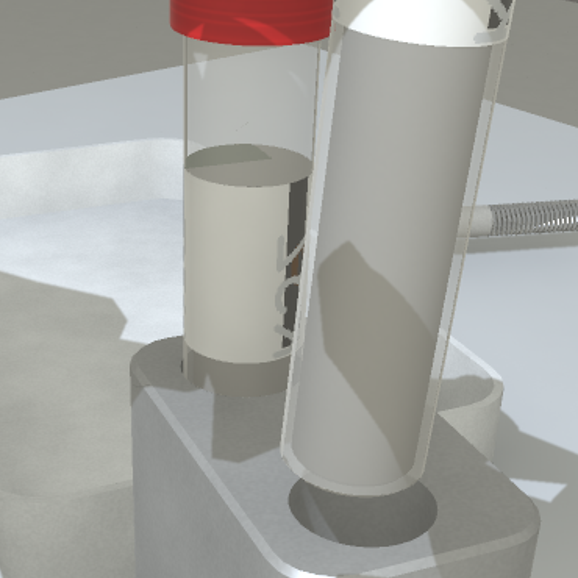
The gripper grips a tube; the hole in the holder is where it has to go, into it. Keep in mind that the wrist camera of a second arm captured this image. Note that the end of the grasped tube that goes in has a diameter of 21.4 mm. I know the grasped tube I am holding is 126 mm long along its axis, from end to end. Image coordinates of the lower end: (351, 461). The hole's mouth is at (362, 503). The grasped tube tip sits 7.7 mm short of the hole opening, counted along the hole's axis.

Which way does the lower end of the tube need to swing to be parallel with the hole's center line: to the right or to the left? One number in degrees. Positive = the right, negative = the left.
3.5
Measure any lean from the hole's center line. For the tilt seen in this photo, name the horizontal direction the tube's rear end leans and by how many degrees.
Right, 3.5°
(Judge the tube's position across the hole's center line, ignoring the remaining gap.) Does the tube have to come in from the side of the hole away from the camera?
No
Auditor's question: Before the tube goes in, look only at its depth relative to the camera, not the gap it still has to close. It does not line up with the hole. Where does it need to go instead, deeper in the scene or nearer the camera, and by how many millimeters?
Deeper in the scene, 1 mm
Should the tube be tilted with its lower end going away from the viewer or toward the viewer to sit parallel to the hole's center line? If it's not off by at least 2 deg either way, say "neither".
neither
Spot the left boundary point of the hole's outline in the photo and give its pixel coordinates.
(288, 496)
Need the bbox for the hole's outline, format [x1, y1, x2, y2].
[288, 463, 437, 547]
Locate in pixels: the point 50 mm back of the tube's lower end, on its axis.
(403, 125)
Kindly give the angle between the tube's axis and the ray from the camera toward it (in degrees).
59.1 deg
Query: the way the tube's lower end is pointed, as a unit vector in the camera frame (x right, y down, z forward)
[-0.09, 0.85, 0.51]
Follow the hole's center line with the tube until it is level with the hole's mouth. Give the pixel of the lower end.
(347, 504)
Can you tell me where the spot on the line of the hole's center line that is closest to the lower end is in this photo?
(366, 460)
